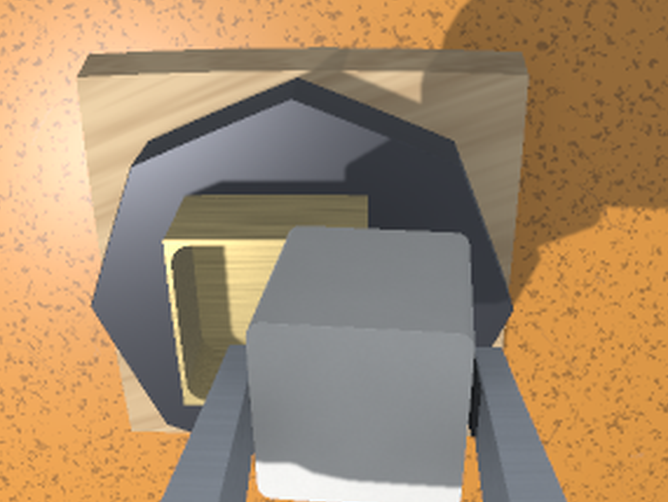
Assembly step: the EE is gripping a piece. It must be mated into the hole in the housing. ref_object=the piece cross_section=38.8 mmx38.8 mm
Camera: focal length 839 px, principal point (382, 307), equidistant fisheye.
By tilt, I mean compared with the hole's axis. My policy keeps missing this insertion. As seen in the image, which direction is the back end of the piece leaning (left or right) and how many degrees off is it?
Left, 5 degrees

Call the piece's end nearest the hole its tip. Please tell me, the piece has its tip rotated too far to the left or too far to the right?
Too far to the right.

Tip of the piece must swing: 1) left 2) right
1

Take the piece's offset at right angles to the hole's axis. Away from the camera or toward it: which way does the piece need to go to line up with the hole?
away

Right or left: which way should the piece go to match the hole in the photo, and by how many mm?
Left, 24.0 mm

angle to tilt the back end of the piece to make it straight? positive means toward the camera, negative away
-3°
